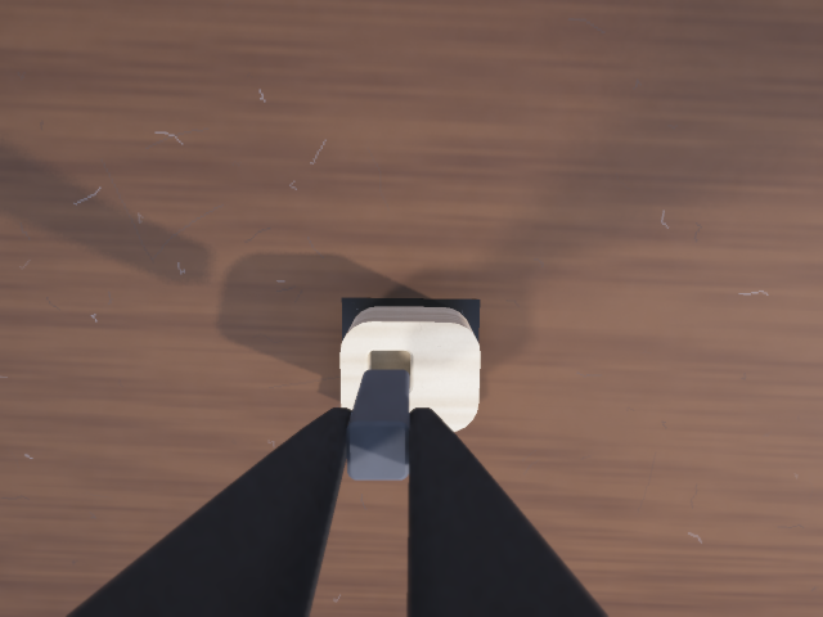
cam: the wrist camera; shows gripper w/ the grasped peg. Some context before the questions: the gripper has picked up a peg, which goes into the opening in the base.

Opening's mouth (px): (389, 372)
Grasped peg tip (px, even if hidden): (386, 391)
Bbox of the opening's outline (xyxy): [367, 350, 411, 393]
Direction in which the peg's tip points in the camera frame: [0.00, -0.16, 0.99]
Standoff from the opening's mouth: 15 mm
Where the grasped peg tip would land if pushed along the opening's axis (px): (388, 375)

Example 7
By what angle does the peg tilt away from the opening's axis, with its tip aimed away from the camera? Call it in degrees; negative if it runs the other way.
0

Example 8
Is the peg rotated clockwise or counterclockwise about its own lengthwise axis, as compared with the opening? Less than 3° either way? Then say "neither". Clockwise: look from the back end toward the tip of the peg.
neither

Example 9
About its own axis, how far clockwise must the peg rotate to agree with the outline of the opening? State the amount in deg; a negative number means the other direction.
1

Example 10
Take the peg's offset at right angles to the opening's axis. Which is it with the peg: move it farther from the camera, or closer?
Move it closer to the camera, 1 mm.
